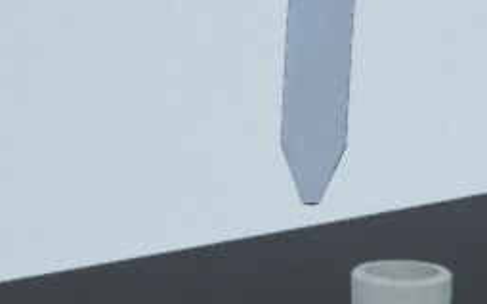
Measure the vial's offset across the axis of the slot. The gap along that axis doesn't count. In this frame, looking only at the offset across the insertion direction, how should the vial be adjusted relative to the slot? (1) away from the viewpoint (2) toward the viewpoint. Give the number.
2
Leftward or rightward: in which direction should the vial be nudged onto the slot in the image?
Rightward
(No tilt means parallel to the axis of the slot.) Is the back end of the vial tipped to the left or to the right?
right
